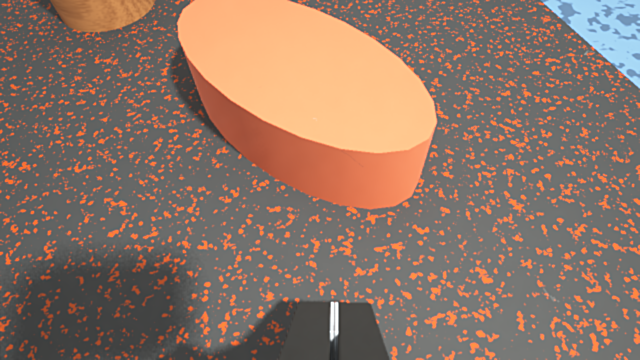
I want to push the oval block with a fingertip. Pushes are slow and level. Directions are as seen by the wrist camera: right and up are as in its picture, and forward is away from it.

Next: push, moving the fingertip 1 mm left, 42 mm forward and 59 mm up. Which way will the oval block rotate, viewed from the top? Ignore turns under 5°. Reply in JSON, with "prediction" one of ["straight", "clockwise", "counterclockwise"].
{"prediction": "counterclockwise"}
